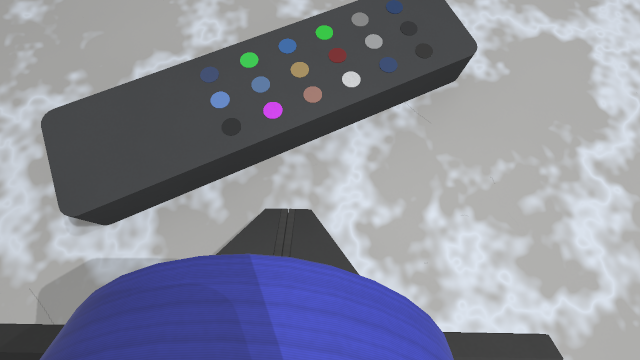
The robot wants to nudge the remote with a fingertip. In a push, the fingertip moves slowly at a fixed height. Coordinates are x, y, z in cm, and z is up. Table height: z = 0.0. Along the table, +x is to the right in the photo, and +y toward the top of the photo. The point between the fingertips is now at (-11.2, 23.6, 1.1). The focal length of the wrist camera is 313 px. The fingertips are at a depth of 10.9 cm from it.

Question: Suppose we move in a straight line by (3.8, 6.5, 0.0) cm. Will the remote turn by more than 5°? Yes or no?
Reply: Yes
